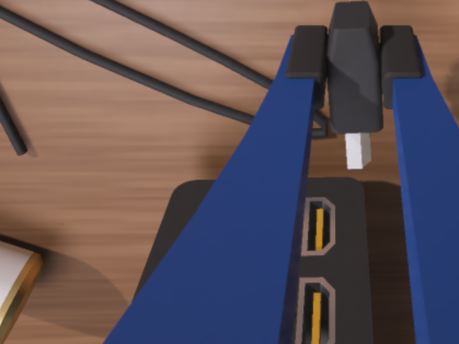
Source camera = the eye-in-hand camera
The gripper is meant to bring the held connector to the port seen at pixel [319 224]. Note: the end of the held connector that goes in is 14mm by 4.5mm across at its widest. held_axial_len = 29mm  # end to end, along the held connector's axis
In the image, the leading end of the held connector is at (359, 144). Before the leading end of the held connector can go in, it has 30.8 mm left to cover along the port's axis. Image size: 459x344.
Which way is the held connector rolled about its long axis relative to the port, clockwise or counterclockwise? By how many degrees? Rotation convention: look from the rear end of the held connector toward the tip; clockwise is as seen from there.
2 degrees clockwise
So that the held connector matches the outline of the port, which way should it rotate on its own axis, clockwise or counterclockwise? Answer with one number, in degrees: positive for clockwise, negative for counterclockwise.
-2
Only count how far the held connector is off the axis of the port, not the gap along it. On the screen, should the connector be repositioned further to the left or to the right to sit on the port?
It should be repositioned further to the left.
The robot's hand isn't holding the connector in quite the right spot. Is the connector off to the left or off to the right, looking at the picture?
It's off to the right.
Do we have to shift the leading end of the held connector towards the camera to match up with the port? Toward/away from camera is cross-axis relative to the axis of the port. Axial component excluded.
no
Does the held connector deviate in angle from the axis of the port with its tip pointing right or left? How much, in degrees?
3 degrees right
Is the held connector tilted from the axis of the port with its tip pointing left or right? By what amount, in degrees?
3 degrees right
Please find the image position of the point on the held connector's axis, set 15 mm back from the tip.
(355, 81)
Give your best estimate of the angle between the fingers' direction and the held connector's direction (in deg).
90
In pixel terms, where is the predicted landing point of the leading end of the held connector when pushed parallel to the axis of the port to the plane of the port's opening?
(358, 259)
